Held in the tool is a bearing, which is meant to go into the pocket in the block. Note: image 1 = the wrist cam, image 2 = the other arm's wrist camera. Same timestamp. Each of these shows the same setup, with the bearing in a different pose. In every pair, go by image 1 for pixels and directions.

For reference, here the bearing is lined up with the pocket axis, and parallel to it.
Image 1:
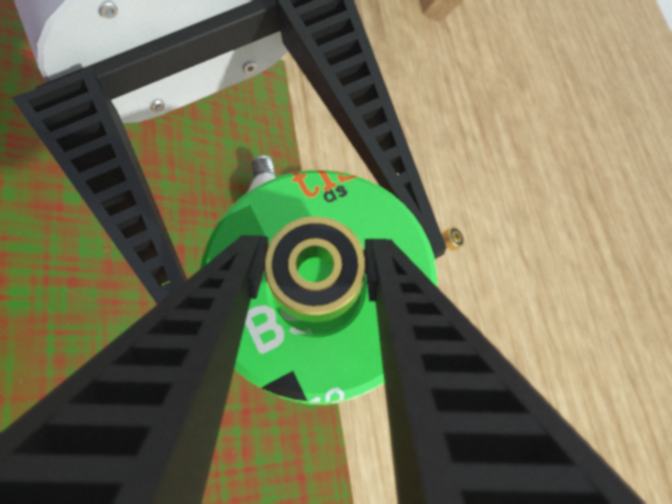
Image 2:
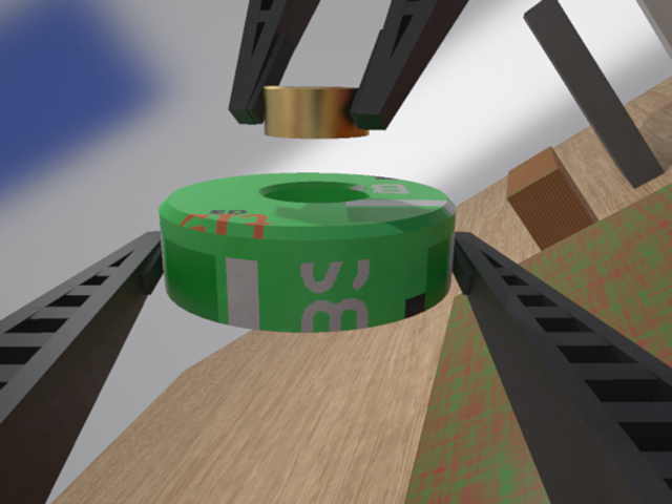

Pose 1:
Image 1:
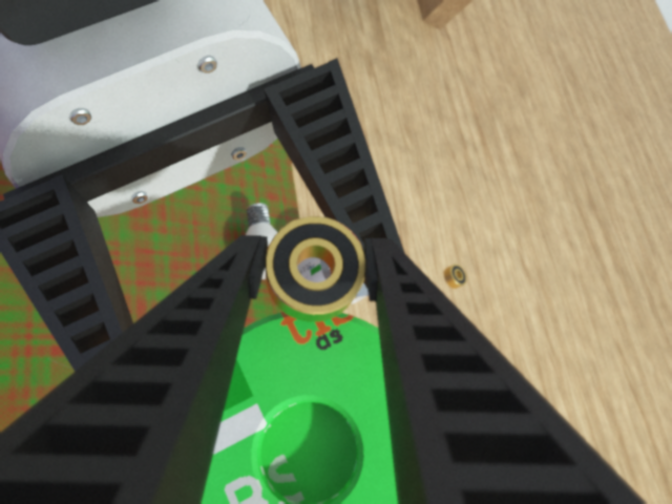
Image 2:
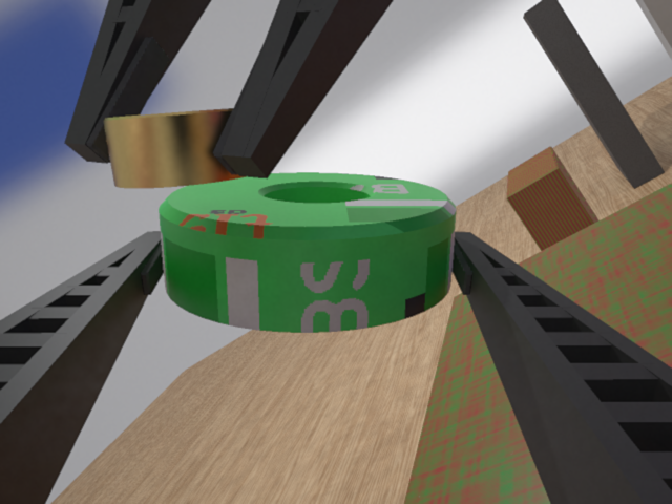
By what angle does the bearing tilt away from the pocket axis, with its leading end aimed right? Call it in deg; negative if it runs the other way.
-5.1
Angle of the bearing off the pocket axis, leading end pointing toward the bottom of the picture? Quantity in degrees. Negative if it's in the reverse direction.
0.3
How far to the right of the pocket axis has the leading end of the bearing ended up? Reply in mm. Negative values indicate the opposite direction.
0.8
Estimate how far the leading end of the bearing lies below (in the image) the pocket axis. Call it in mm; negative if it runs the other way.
-34.9
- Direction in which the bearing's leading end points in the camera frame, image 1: [-0.11, 0.31, 0.95]

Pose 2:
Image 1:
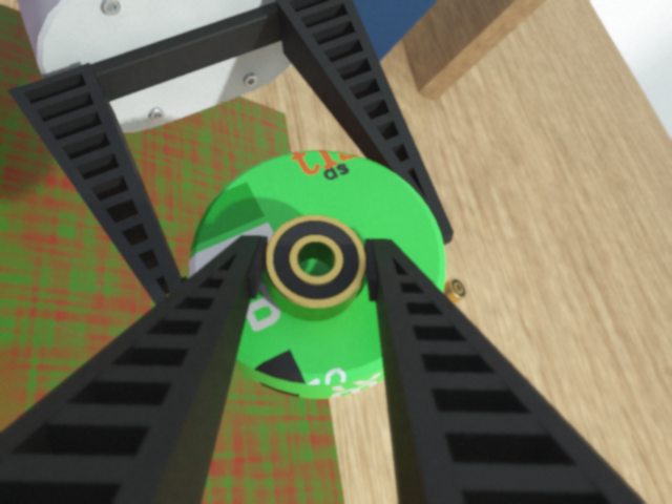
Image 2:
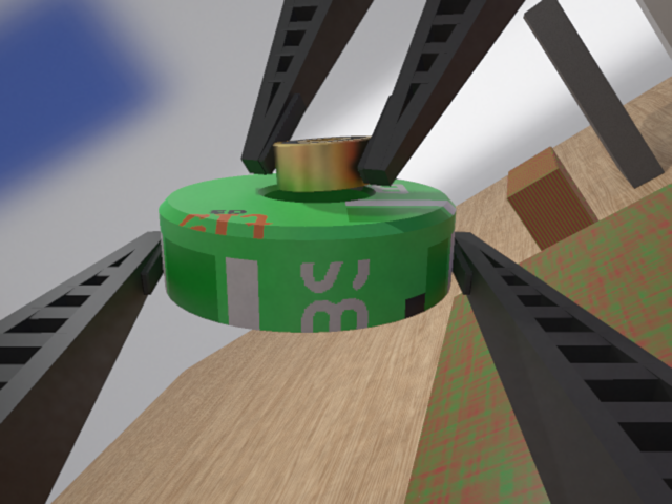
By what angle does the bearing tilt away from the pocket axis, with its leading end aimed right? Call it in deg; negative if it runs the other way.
-5.1
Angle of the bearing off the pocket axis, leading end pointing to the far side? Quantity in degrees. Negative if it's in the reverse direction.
0.4
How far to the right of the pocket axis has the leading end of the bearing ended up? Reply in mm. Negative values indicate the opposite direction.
-0.7
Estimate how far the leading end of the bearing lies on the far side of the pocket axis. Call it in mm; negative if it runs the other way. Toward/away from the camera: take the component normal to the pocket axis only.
-3.2
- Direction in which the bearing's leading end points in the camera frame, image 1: [-0.11, 0.43, 0.90]
